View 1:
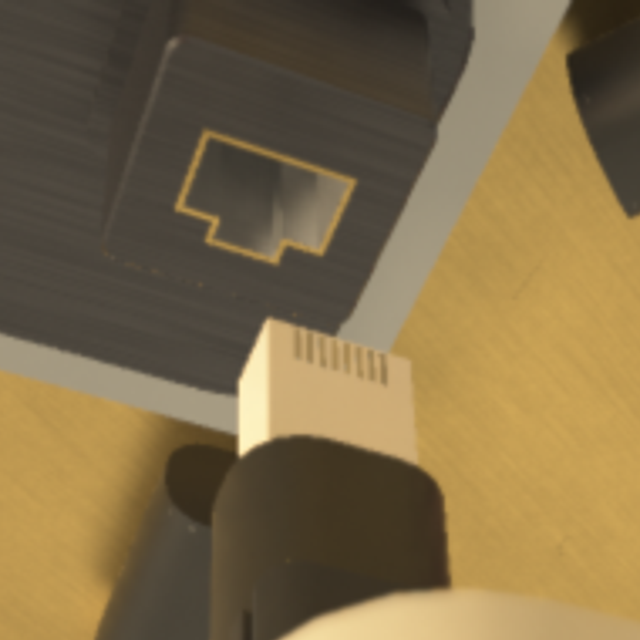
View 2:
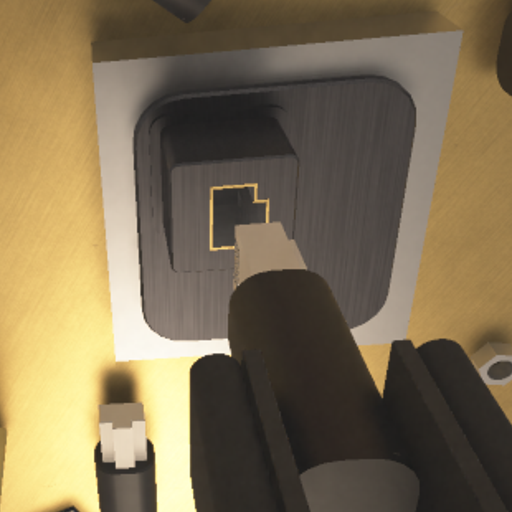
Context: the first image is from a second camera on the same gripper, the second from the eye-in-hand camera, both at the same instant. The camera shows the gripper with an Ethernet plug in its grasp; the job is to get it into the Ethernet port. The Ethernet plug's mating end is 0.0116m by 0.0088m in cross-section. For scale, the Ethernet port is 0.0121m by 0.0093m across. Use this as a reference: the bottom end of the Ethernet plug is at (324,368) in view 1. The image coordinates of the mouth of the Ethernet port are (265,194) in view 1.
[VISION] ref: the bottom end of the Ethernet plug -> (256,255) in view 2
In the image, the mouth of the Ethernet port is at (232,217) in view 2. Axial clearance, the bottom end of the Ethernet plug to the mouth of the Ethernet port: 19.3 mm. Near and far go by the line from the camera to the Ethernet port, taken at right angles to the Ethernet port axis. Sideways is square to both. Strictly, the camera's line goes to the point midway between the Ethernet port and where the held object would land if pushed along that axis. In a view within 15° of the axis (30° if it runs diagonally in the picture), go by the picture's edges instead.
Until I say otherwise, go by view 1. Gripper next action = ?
Shift the Ethernet plug 0.0045 m left and 0.0018 m closer to the camera. Then guide it straight in.
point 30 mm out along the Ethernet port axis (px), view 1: (266,447)
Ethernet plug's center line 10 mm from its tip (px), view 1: (327,459)
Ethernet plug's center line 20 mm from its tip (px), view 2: (286,339)
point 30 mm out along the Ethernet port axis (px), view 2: (268,324)
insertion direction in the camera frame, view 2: [0.01, -0.54, 0.84]
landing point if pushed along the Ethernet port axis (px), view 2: (234,193)
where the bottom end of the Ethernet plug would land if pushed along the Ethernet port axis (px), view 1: (319,213)
